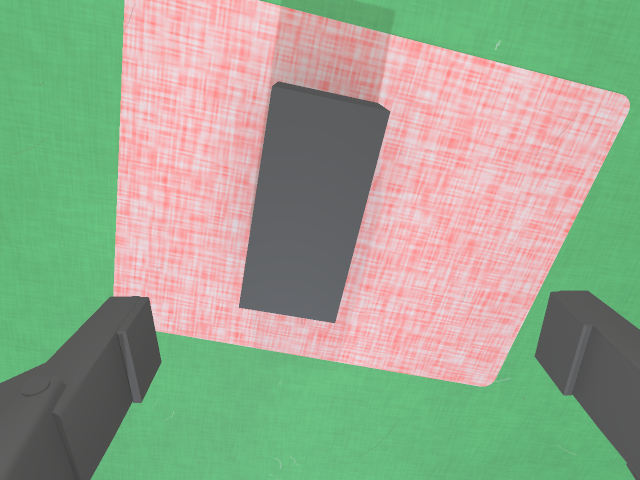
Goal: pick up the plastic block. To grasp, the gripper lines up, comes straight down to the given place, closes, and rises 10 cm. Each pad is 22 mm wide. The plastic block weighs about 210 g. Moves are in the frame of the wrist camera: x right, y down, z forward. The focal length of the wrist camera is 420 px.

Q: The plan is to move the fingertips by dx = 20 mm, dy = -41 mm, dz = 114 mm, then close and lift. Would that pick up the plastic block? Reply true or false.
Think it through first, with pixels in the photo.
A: Open fingertips: (273, 211) and (469, 209)
Their height above the table: 12 mm
Way in: a finger hits the plastic block at (267, 248).
Answer: false

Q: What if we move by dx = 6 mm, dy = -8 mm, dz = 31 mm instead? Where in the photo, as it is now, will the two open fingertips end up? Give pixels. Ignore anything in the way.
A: (206, 288) and (510, 284)

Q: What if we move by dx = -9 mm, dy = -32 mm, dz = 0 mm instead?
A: (124, 215) and (510, 211)

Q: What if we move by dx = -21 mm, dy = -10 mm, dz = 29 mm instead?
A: (128, 282) and (438, 278)

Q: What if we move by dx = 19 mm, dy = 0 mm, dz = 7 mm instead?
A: (230, 325) and (594, 320)

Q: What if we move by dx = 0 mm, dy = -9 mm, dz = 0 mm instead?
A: (157, 299) and (542, 294)

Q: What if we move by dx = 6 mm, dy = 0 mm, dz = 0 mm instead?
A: (176, 330) and (561, 324)
